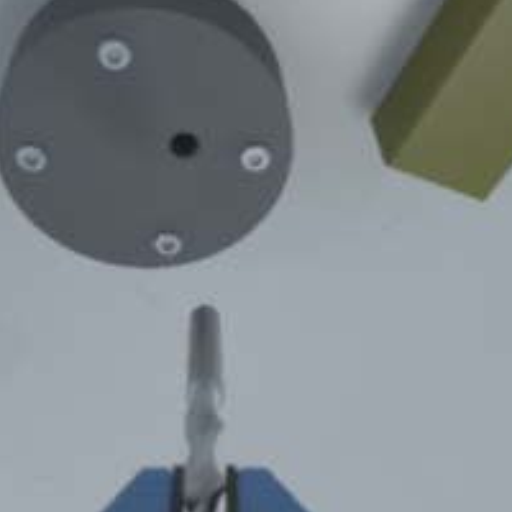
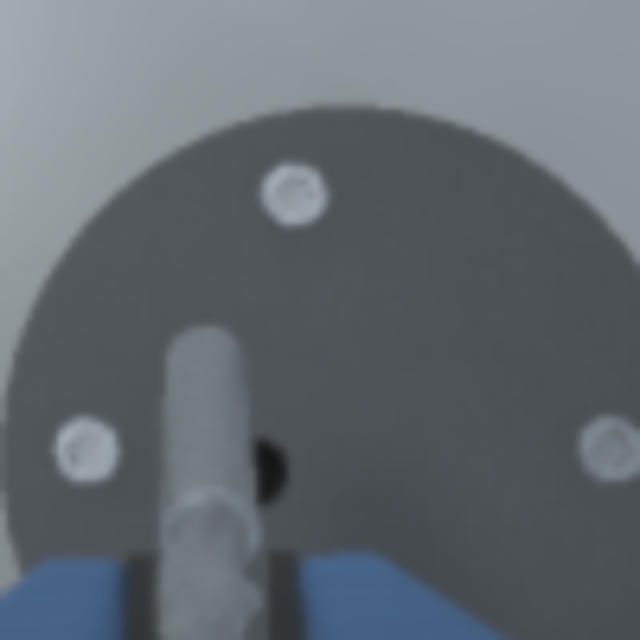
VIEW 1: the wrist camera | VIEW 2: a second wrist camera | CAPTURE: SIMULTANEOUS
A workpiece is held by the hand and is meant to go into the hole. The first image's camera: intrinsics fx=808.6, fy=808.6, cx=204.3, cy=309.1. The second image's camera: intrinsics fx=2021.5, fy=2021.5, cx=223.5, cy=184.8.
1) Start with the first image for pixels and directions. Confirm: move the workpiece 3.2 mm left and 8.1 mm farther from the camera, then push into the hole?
No. That move goes the wrong way. Tilt the workpiece's tail end 21 degrees farther from the camera, pivoting on its leading end. Shift the workpiece 3.2 mm left and 8.1 mm closer to the camera. Then slide it straight in.
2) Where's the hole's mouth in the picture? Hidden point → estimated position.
(183, 146)
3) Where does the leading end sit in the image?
(204, 318)
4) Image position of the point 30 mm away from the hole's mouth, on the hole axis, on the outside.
(184, 238)
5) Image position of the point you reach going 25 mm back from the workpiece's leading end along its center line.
(204, 385)
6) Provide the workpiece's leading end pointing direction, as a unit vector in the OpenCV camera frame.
[0.00, -0.38, 0.93]
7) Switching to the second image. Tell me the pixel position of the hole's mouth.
(255, 473)
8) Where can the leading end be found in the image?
(205, 361)
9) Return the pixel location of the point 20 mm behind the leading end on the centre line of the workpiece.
(208, 475)
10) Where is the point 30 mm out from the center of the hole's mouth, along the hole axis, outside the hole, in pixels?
(256, 479)
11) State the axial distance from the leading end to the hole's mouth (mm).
41.9
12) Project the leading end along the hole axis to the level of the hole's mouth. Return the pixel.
(216, 380)
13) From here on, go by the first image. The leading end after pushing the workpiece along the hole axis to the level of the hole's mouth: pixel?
(200, 179)
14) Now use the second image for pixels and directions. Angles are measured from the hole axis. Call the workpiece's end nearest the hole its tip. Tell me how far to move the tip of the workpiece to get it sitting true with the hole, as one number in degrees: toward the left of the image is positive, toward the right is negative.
-2°
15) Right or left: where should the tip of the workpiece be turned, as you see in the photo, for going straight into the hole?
right
